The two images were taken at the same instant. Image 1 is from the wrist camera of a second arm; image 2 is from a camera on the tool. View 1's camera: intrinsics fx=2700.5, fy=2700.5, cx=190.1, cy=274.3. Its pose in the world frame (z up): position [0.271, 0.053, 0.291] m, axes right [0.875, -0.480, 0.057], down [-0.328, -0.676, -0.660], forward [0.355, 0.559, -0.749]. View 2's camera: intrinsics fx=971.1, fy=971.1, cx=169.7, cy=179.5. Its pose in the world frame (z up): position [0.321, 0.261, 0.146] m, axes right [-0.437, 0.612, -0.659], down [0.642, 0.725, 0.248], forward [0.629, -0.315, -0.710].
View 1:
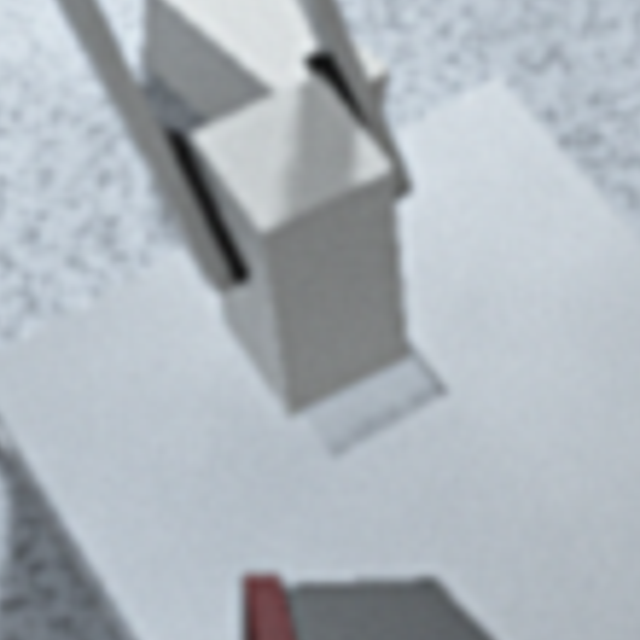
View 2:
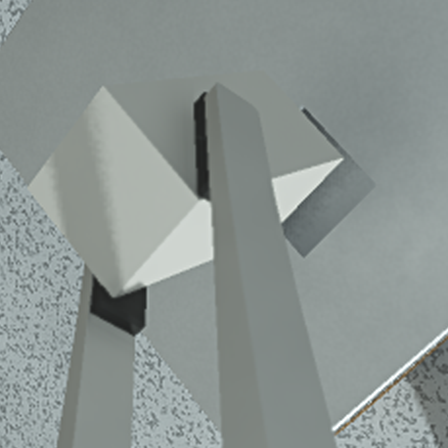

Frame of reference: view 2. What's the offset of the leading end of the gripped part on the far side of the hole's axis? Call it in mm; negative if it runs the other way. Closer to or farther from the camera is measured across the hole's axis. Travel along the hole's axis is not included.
-3

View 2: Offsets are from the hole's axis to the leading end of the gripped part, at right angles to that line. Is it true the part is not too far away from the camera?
Yes

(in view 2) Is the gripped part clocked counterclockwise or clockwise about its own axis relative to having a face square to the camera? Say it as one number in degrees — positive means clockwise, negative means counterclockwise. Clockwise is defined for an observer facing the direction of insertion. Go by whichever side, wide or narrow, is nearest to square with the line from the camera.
-31

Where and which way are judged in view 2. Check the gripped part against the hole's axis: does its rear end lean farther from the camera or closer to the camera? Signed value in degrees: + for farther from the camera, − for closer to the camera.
2

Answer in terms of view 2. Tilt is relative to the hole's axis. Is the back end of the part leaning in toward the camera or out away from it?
away

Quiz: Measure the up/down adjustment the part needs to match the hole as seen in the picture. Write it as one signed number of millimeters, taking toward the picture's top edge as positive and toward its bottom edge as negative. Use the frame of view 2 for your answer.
-5 mm
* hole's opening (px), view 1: (356, 377)
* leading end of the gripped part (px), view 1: (316, 340)
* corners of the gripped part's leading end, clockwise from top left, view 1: (224, 323), (341, 265), (409, 357), (289, 418)
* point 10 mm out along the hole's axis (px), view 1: (348, 335)
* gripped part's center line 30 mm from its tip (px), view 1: (295, 185)
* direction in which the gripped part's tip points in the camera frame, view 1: [0.11, 0.60, 0.79]
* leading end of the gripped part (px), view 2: (265, 154)
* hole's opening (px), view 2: (302, 182)
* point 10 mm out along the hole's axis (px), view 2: (273, 188)
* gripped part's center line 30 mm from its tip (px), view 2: (140, 185)
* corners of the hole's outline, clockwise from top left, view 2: (301, 104), (376, 184), (303, 258), (234, 179)
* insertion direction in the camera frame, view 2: [0.54, -0.09, 0.84]
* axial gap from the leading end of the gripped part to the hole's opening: 16 mm
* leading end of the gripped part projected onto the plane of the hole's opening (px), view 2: (314, 147)
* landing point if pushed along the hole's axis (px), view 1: (330, 411)

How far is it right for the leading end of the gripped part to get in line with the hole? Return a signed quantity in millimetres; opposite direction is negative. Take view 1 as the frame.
4
